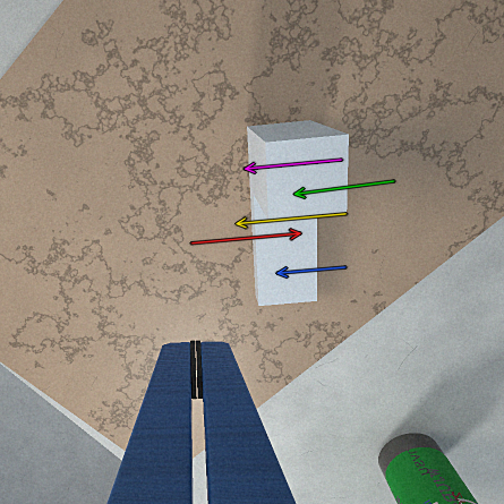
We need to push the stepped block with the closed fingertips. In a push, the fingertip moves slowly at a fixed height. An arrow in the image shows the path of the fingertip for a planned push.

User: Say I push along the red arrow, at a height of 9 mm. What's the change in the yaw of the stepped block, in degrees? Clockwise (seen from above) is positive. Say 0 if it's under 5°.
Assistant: -34
